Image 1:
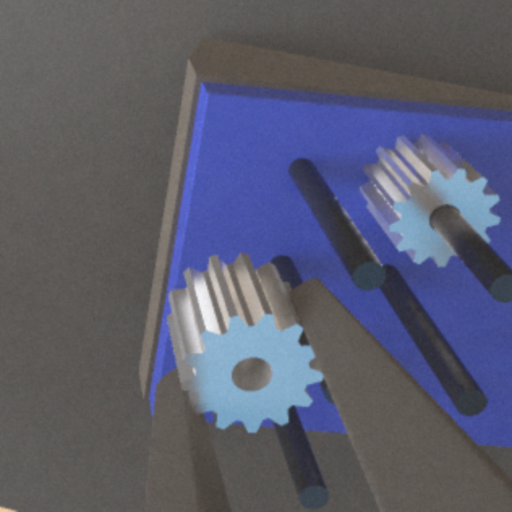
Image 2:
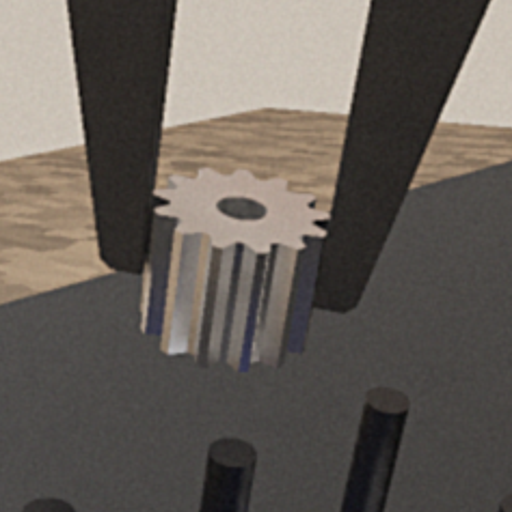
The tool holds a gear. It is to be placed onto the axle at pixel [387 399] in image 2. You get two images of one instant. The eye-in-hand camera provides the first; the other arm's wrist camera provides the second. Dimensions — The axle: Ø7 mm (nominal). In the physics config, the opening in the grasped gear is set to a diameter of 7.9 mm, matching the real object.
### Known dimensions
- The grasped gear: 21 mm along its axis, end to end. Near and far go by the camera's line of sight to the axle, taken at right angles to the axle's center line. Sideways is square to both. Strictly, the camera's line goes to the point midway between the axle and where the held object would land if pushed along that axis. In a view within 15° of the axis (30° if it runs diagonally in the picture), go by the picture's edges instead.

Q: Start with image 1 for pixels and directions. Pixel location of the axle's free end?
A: (369, 276)
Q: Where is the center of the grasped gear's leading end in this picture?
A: (229, 308)
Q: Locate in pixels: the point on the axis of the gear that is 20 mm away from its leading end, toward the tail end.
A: (250, 370)
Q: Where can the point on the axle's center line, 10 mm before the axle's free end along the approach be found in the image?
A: (387, 304)
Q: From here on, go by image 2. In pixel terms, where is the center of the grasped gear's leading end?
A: (224, 325)
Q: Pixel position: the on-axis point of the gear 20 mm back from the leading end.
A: (241, 214)
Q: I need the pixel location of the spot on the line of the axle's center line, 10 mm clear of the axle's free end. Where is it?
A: (400, 345)
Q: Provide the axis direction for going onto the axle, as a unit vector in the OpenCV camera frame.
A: [-0.16, 0.80, 0.58]
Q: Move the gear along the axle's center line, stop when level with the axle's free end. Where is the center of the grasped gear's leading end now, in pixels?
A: (224, 325)
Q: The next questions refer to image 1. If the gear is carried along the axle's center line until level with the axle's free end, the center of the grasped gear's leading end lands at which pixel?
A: (229, 307)
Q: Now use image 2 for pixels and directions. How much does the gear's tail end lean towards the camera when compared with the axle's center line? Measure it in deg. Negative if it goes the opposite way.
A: 0
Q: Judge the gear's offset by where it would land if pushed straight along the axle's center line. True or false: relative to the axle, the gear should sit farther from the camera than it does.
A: False
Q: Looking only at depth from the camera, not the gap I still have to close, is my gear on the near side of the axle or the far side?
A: It's on the far side.
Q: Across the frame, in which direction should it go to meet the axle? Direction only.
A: right
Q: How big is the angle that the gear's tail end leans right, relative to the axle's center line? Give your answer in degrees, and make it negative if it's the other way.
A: 0
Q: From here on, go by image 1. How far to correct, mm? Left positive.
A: -29.5 mm
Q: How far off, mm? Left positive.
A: 29.5 mm
